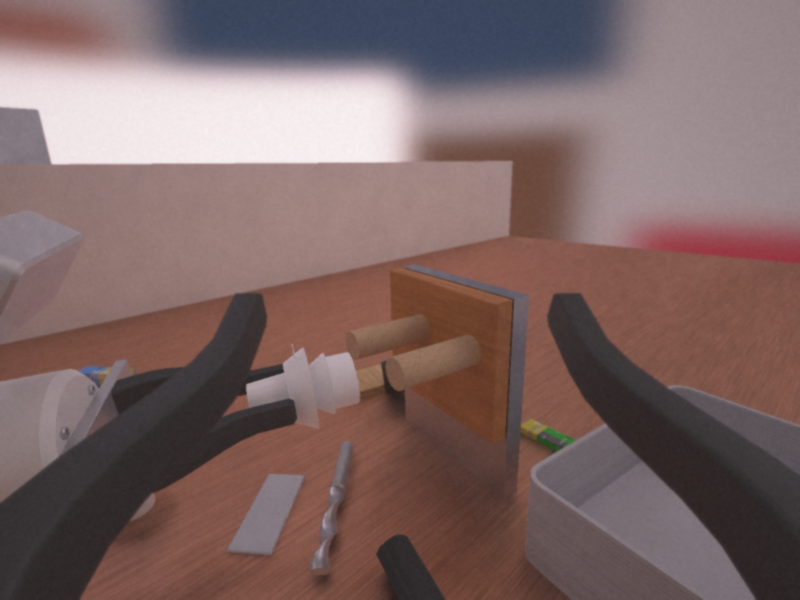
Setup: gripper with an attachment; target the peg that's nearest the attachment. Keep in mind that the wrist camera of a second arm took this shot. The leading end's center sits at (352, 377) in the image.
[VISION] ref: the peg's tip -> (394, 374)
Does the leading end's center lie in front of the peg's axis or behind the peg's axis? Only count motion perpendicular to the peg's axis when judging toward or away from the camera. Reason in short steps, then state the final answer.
Leading end at (352, 377), peg at (394, 374)
Gap along the axis ≈ 18.0 mm
Pushed straight on, it lands at (382, 368)
Its miss has a component of 10.3 px away from the viewer
Scale that way ≈ 0.89 px/mm
Offset = 10.3 / 0.89 = 11.6 mm
Answer: Behind
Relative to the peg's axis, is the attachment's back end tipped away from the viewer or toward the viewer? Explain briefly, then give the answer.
If it were straight, the attachment would be seen about 67° from end-on
It's seen about 81° from end-on
Its back end leans 81 - 67 = 14° away from the viewer, so its leading end points toward the viewer
Answer: Away
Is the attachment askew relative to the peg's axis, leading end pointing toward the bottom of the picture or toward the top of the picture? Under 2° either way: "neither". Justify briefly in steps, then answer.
Leading end at (352, 377)
50 mm back along its center line: (253, 400)
If it were straight, that would be at (256, 407)
The difference has a component of 7.6 px toward the top of the picture
At about 2.13 px/mm, that's 7.6 / 2.13 = 3.6 mm
Its back end leans asin(3.6 / 50) = 4° that way, so its leading end points toward the bottom of the picture
Answer: Down
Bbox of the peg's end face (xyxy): [385, 357, 404, 391]
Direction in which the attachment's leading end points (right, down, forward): [0.94, -0.17, 0.28]
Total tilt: 15°
